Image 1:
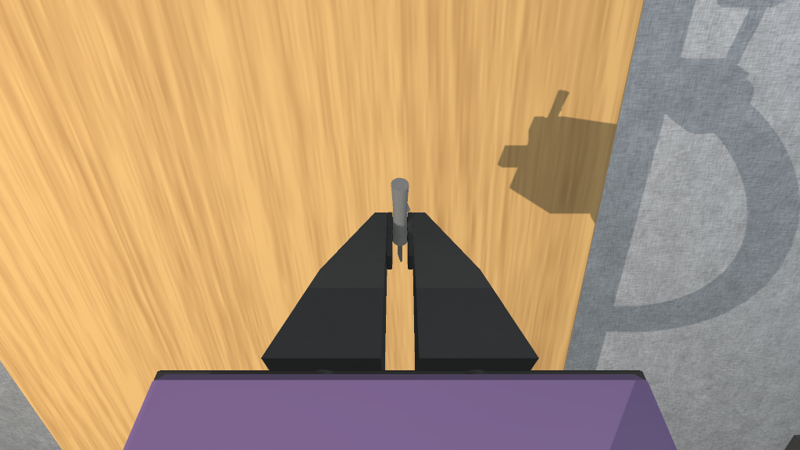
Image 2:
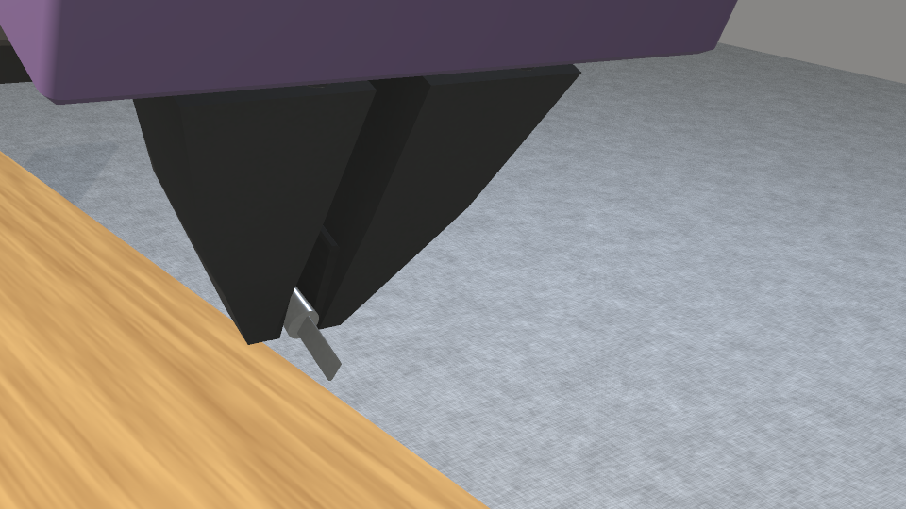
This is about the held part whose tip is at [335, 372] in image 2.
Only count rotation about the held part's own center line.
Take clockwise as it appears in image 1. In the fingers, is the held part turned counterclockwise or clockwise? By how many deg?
15.9° counterclockwise

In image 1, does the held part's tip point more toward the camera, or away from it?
Away

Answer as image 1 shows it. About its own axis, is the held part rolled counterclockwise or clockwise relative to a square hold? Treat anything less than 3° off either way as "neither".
Counterclockwise
